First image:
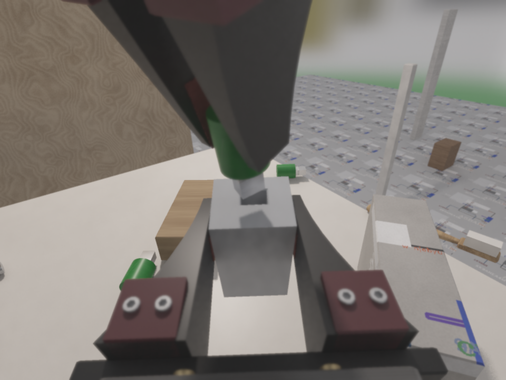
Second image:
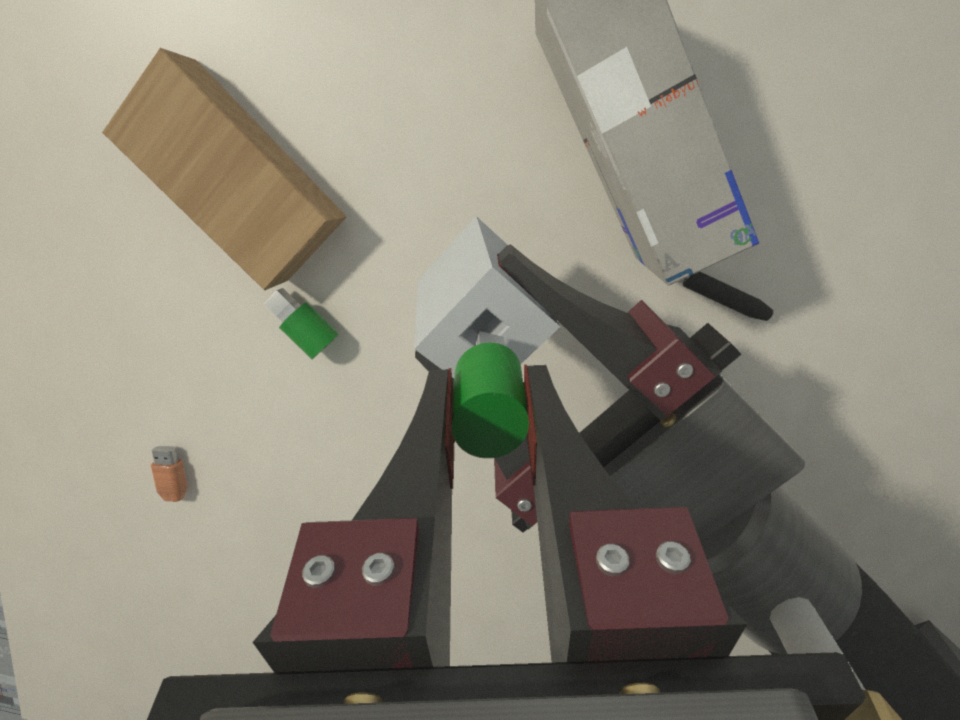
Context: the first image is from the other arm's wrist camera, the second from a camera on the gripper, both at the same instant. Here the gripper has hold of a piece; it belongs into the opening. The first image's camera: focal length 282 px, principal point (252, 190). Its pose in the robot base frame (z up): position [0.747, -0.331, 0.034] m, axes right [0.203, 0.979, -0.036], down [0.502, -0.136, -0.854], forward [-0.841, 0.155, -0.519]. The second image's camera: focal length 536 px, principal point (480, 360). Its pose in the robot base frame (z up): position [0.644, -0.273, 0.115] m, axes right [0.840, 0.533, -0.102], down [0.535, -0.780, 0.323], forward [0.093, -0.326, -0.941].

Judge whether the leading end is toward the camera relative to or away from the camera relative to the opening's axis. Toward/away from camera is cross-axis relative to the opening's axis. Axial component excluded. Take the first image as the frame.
Toward

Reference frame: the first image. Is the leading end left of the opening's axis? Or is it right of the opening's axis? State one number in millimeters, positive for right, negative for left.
-1.4

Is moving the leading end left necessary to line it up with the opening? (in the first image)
No

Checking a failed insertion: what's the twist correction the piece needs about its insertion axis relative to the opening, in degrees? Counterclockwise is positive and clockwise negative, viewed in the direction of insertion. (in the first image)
-28.4°

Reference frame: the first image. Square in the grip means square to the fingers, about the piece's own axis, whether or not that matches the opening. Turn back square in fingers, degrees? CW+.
-17.4°

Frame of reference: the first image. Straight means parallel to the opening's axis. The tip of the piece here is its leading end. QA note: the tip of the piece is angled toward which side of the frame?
Right

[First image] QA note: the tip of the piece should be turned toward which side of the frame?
Left

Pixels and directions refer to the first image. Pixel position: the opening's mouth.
(253, 196)

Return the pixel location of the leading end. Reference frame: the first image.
(249, 189)

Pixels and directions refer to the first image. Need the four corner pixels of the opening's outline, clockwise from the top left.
(240, 190), (266, 189), (267, 203), (240, 204)

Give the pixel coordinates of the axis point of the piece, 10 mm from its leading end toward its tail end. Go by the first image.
(246, 168)

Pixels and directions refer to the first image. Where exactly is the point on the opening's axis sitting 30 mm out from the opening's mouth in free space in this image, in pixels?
(251, 131)

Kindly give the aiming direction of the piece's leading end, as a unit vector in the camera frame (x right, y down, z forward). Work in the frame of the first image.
[0.11, 0.71, 0.70]

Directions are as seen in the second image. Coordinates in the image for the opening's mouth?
(484, 331)

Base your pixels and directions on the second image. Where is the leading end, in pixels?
(487, 348)

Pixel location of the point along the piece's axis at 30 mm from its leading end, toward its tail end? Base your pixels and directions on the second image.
(489, 417)

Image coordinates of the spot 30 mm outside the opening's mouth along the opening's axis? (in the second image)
(495, 388)

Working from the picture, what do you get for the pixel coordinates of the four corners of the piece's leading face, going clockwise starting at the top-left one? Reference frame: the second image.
(479, 331), (503, 336), (493, 364), (471, 359)

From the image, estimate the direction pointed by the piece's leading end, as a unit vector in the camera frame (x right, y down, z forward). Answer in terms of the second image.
[-0.01, -0.52, 0.85]

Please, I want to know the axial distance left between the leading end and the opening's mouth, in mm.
6.0 mm

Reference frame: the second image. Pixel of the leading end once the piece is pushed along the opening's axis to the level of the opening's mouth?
(485, 338)

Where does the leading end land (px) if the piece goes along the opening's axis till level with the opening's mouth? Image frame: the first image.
(250, 200)

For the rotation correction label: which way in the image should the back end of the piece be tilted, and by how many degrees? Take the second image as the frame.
Right, 4.6°
